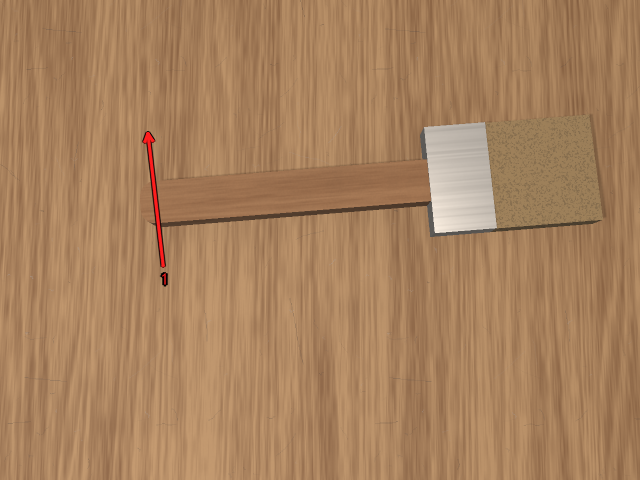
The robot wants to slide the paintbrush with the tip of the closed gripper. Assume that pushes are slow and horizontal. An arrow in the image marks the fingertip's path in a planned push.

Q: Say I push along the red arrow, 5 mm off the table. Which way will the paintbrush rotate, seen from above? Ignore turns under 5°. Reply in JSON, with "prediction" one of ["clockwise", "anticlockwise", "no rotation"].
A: {"prediction": "clockwise"}
